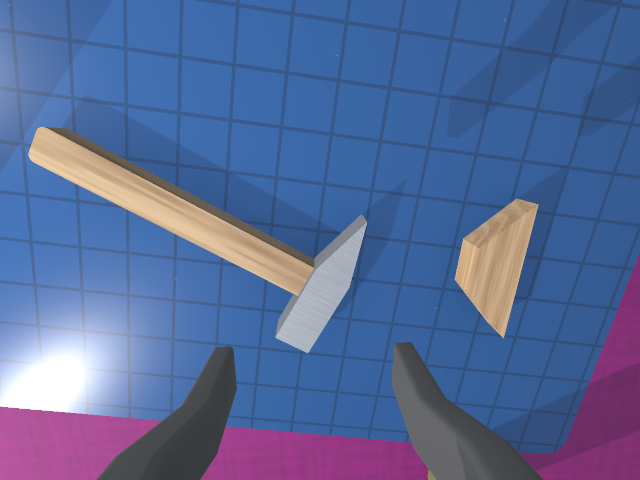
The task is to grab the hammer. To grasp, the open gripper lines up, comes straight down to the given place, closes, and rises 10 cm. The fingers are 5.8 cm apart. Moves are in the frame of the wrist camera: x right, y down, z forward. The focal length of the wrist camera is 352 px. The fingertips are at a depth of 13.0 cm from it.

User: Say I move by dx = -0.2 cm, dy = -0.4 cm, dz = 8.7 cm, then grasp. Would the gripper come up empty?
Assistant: No
